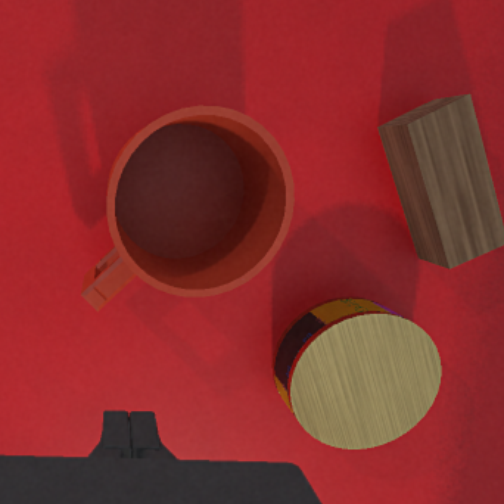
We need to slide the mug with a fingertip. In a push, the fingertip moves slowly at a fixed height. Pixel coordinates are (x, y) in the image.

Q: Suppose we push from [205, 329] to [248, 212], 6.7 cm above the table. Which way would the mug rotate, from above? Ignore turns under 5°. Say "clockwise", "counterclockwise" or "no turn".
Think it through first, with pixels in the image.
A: In the image, it goes mostly up.
The center of mass is at [176, 206]. Projected to the push's height, it's at [186, 214].
The push's line passes right of the center of mass.
Pushing up, right of the center of mass, turns it counterclockwise.
Answer: counterclockwise
